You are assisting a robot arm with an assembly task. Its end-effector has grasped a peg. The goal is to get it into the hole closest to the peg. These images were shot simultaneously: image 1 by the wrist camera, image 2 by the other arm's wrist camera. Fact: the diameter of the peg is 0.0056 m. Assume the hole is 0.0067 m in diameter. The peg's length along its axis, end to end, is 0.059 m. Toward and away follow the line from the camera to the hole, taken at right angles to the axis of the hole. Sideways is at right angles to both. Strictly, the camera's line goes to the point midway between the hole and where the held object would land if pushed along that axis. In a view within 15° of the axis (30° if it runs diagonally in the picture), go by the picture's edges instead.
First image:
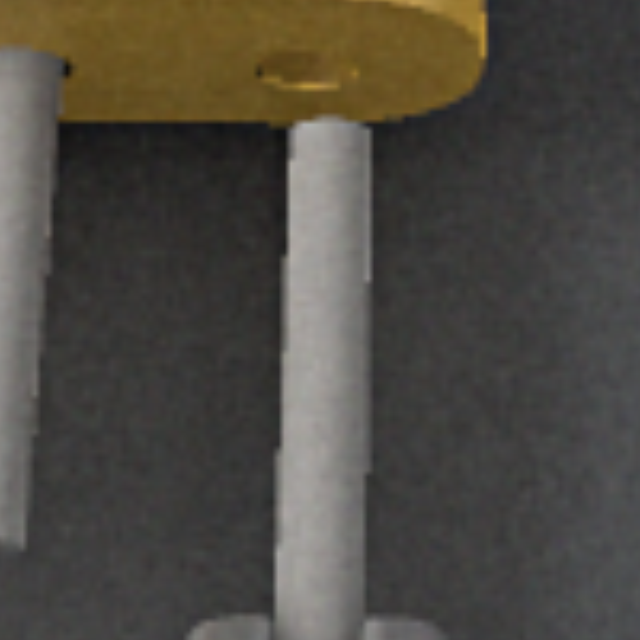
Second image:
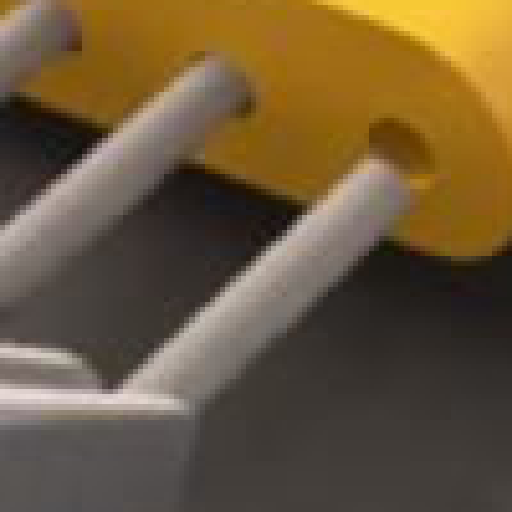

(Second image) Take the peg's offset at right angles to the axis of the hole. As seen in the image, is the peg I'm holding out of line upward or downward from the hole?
downward

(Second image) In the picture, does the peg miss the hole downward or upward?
It misses downward in the picture.

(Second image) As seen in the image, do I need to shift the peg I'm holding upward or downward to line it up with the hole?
upward

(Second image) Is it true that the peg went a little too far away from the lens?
No
